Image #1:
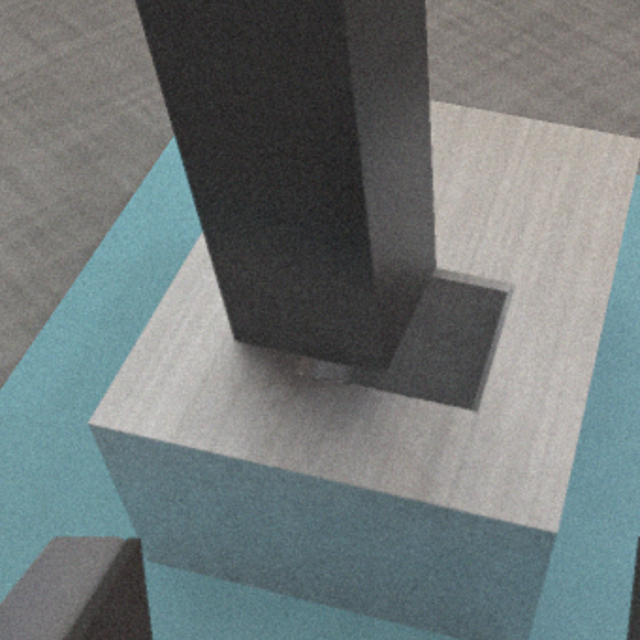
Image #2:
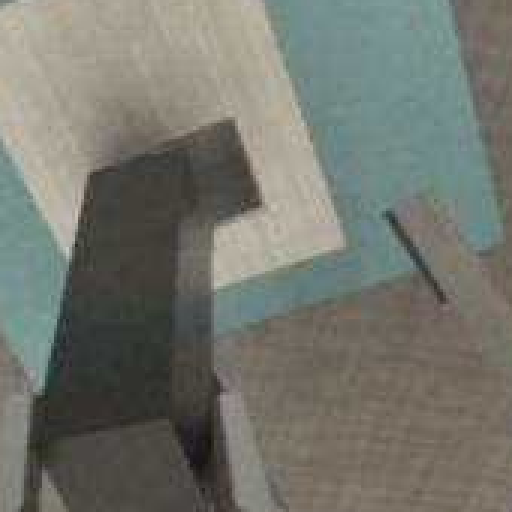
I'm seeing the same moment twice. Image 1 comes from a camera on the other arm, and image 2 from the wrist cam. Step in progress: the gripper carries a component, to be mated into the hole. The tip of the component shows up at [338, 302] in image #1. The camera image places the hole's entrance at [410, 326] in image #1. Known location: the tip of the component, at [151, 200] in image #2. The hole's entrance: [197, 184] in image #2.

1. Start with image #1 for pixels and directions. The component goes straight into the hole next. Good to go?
No. Tilt the component's tail end 4° right, pivoting on its tip. Turn it 4° counterclockwise, as seen from its tail end. Move the component 10.7 mm right and 4.0 mm toward the camera. Then slide it straight in.
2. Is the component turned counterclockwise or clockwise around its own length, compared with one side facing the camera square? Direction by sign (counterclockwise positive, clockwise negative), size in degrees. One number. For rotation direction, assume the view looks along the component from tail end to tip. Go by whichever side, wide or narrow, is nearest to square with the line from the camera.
-28
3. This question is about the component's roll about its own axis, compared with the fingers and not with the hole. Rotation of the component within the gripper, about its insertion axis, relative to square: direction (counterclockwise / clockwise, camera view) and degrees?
counterclockwise, 20°
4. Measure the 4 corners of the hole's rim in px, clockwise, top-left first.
[354, 255], [508, 286], [472, 405], [303, 368]
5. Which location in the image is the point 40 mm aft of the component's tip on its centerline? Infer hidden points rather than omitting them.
[296, 41]
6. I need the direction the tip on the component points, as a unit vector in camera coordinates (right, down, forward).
[0.04, 0.57, 0.82]
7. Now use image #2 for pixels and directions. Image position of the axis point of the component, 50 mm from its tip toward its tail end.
[138, 333]
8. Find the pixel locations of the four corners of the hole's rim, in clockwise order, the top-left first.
[128, 159], [229, 121], [264, 208], [167, 242]
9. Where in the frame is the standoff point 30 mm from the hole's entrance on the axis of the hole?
[204, 254]
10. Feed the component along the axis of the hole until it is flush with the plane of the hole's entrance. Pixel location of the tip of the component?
[151, 198]
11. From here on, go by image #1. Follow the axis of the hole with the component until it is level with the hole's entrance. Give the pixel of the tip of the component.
[338, 307]
